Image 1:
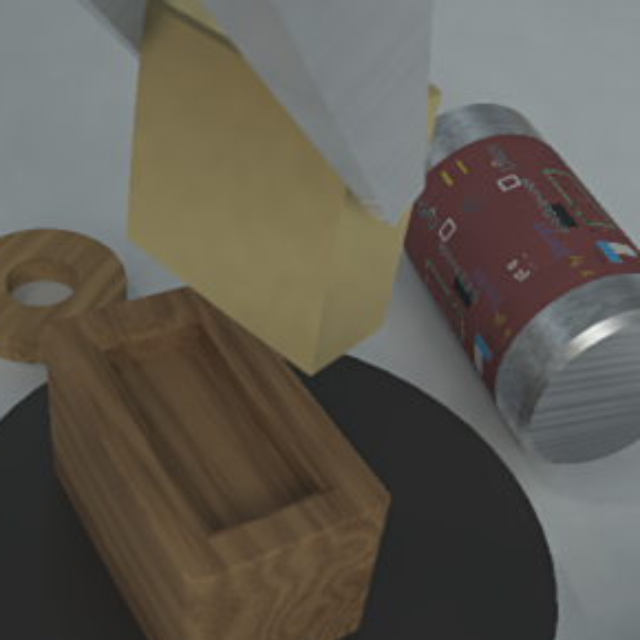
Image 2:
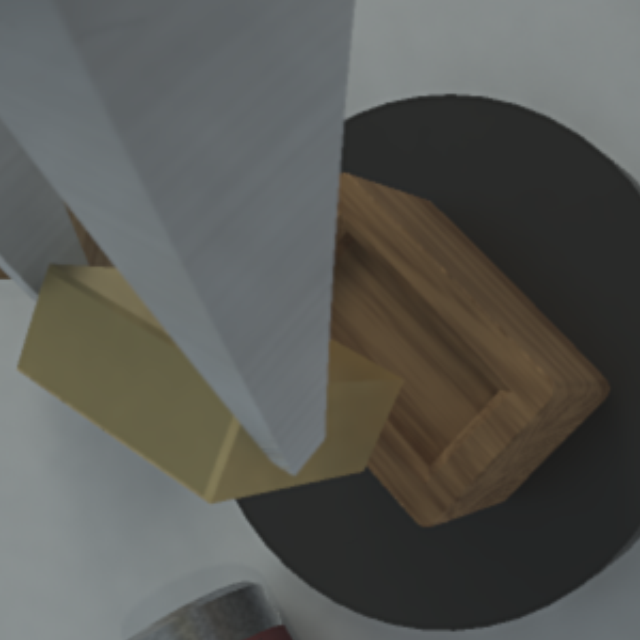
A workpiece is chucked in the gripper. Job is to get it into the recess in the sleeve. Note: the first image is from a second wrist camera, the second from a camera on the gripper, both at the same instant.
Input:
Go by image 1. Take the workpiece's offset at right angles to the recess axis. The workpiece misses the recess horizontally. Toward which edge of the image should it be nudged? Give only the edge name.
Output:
left
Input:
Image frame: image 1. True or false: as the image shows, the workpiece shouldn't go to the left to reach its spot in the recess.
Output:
False
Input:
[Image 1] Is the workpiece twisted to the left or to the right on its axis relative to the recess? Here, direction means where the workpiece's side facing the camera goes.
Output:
Right
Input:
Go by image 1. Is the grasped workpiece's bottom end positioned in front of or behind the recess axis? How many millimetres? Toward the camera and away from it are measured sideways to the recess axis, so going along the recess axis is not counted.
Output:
2.5 mm behind
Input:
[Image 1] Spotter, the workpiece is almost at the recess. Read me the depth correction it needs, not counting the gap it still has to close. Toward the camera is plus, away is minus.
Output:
+2.5 mm
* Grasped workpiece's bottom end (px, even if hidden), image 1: (249, 285)
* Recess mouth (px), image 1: (205, 408)
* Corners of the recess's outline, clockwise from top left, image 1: (102, 340), (201, 313), (323, 481), (214, 523)
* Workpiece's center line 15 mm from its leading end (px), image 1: (262, 192)
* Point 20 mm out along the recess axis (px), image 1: (214, 302)
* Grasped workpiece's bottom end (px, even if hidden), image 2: (289, 369)
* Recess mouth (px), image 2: (381, 345)
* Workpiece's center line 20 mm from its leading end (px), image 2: (205, 372)
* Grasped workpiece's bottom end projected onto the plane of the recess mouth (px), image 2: (361, 368)
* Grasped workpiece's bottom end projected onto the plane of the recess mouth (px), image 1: (236, 399)
